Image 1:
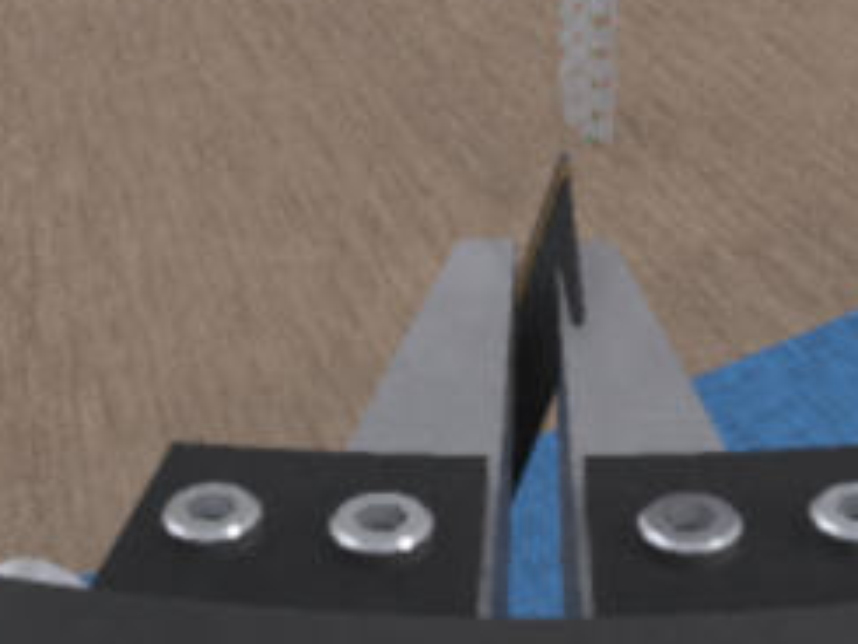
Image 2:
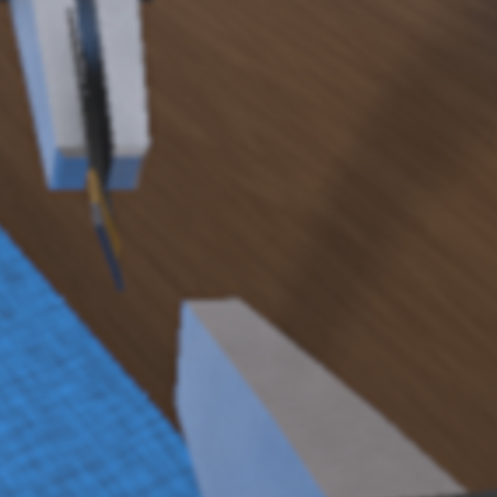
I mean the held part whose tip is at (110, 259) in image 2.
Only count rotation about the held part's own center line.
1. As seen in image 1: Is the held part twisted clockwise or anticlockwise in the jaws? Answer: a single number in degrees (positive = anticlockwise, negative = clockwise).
-18
